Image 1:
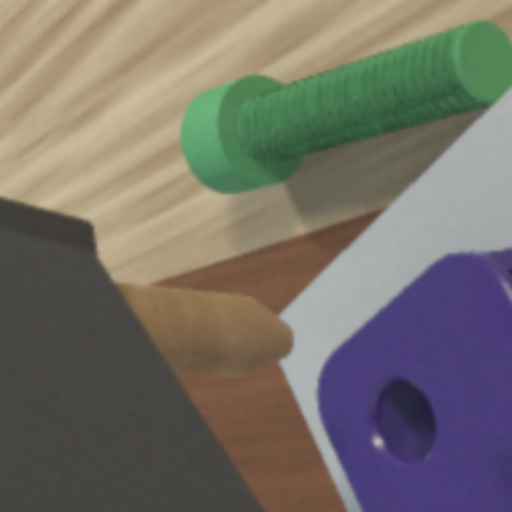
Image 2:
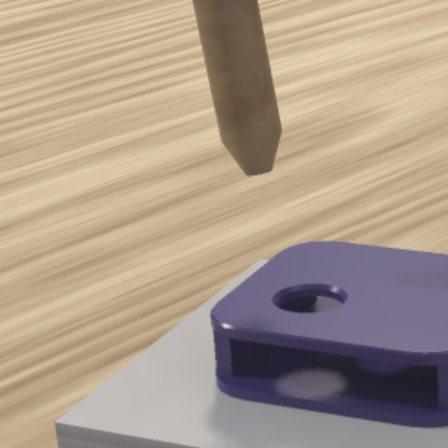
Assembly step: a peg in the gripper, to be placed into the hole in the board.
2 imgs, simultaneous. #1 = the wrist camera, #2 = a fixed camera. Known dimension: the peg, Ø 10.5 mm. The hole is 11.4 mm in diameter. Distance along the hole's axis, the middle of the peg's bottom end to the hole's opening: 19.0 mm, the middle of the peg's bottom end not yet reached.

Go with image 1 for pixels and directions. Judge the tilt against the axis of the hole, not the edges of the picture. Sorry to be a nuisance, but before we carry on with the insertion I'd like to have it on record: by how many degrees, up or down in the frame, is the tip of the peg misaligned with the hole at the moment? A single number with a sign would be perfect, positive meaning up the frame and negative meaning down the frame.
-10°

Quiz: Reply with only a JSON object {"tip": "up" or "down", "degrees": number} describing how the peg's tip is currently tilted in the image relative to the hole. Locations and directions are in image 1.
{"tip": "down", "degrees": 10}

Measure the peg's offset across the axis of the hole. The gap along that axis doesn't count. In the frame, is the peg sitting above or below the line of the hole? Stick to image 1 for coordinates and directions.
Above

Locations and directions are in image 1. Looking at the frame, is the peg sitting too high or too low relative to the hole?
Too high

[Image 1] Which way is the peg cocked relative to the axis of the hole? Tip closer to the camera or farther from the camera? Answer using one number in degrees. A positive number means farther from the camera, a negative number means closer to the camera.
-1
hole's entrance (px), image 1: [400, 422]
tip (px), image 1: [283, 340]
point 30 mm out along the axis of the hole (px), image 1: [224, 452]
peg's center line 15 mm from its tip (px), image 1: [186, 331]
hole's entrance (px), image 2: [309, 298]
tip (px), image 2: [258, 172]
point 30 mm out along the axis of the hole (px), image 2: [300, 125]
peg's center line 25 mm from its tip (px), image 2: [229, 22]
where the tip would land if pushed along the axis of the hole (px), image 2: [266, 276]
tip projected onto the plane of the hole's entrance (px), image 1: [391, 326]

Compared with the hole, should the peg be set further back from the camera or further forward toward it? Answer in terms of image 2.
Further forward

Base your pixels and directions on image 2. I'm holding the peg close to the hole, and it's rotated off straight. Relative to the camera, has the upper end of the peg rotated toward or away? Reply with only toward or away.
away

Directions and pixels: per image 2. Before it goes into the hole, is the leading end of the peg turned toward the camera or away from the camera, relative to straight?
toward
